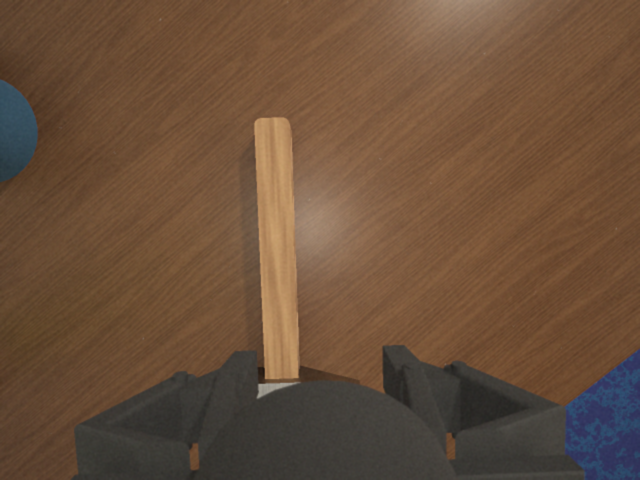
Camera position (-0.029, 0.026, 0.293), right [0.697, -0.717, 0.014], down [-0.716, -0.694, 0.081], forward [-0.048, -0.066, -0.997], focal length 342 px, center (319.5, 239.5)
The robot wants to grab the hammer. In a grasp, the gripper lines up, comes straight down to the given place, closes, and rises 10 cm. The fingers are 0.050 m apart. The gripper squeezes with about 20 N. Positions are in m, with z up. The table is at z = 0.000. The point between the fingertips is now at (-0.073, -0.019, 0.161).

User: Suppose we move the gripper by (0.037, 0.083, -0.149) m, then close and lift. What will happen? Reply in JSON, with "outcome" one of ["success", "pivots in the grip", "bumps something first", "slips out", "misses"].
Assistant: {"outcome": "pivots in the grip"}

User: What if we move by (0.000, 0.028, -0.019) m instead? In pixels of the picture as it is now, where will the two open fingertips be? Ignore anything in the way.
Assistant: (219, 311) and (330, 307)

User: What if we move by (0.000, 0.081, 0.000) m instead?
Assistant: (104, 231) and (235, 227)
